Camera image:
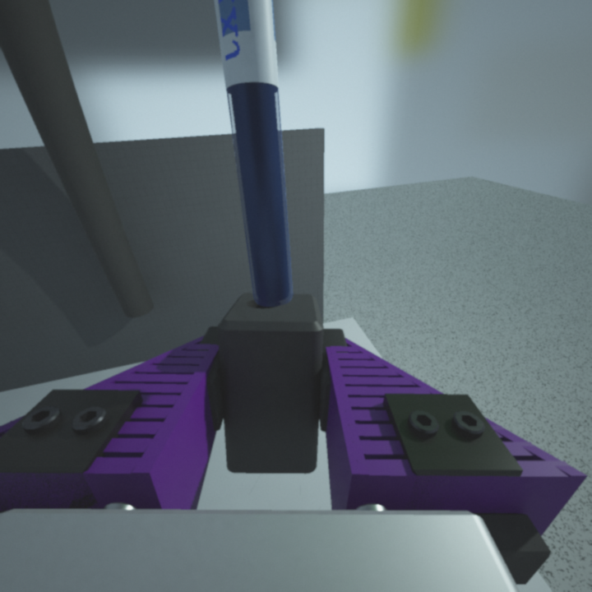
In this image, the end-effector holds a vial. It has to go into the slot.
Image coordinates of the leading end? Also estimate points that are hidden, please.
(273, 299)
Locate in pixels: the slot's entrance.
(263, 303)
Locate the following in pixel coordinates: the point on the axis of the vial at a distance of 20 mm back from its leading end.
(263, 199)
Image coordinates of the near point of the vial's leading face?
(274, 306)
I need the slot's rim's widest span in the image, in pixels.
35
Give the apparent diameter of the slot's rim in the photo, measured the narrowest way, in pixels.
10
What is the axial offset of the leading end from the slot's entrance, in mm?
8
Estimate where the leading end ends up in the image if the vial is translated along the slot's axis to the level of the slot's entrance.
(273, 334)
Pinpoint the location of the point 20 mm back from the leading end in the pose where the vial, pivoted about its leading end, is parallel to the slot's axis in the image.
(273, 198)
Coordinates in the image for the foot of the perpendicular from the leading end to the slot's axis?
(262, 277)
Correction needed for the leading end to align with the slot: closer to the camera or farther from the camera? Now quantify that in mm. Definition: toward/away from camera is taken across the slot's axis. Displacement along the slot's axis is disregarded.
24 mm farther
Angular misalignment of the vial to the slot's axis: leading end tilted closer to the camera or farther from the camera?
farther
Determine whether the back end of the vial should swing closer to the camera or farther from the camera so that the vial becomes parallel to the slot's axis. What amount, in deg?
7 deg farther
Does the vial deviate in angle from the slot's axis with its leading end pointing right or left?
right
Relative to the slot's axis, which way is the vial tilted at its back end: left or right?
left
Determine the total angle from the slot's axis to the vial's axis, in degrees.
8
